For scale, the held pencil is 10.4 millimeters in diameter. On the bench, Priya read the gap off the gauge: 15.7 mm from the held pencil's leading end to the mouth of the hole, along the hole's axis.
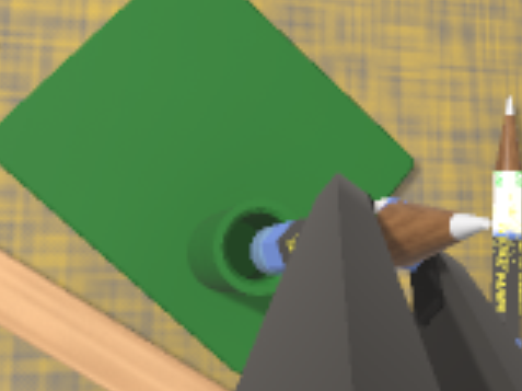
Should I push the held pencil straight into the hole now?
Yes. It's lined up and straight, so slide it straight in.
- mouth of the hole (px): (261, 246)
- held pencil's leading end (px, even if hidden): (273, 250)
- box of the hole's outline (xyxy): [227, 212, 293, 281]
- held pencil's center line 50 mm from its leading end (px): (345, 241)
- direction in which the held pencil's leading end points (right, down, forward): [-0.32, 0.19, 0.93]
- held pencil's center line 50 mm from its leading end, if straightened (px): (345, 241)
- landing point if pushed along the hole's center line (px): (257, 252)
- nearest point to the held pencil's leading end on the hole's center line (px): (276, 244)
